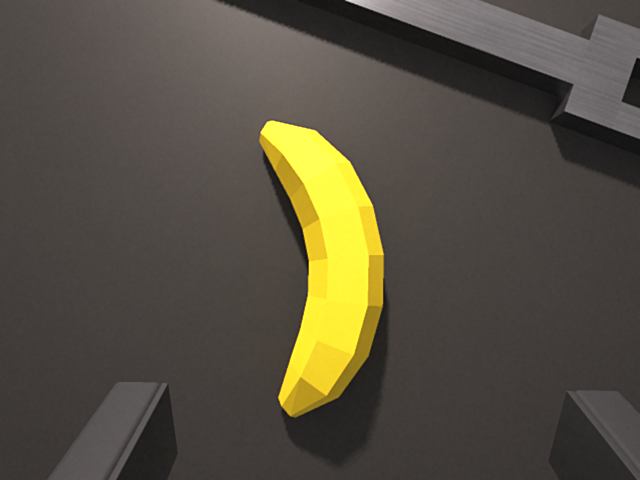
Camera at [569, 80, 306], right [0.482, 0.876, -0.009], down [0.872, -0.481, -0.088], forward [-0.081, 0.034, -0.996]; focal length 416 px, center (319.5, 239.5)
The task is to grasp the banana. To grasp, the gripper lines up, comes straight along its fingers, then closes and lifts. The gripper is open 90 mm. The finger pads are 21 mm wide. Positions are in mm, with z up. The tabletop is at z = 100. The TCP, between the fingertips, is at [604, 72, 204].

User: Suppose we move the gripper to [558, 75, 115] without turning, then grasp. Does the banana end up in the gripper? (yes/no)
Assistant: yes
